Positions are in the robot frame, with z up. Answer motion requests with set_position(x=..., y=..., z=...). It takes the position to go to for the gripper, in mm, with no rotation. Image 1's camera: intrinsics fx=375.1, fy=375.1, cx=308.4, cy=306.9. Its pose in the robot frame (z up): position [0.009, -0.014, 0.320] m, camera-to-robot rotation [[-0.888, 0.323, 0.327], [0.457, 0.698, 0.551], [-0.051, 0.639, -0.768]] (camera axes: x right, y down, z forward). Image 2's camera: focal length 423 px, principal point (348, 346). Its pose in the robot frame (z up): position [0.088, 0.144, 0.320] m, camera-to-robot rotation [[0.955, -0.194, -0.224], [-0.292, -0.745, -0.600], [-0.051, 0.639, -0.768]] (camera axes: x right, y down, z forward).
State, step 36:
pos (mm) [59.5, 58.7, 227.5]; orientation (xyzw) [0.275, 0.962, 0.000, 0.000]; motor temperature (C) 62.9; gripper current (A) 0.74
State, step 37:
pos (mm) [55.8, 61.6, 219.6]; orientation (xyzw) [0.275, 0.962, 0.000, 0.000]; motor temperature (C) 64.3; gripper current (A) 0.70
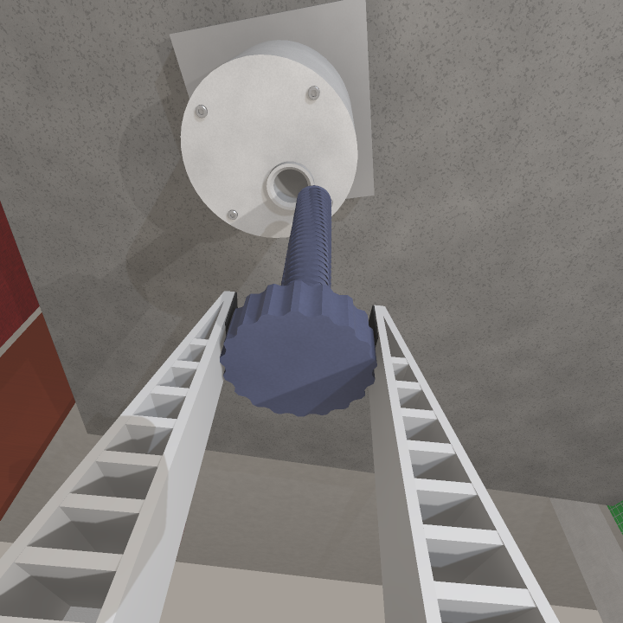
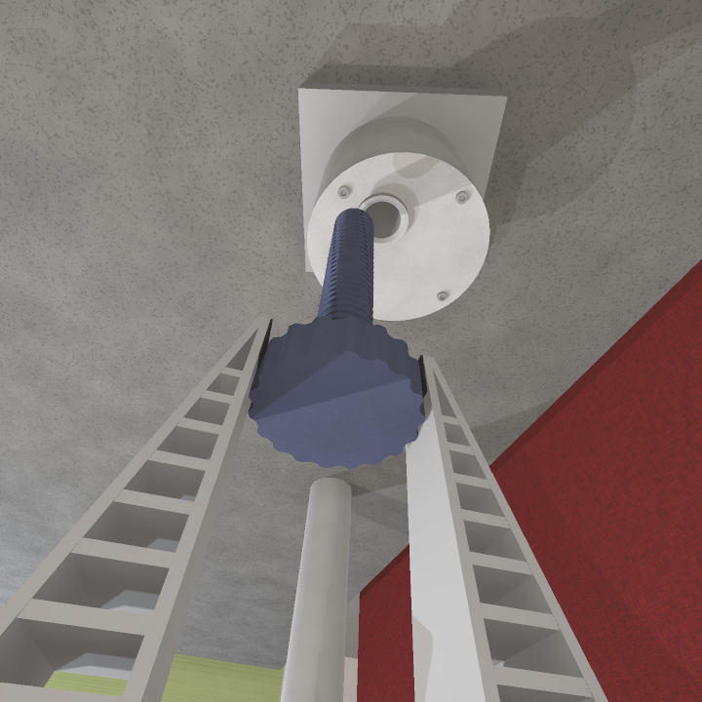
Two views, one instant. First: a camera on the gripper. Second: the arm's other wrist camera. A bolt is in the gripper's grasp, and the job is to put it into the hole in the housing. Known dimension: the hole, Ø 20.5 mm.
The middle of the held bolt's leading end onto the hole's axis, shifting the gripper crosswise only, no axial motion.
set_position(x=68.0, y=53.7, z=219.6)
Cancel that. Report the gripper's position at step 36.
[59.5, 58.7, 227.5]
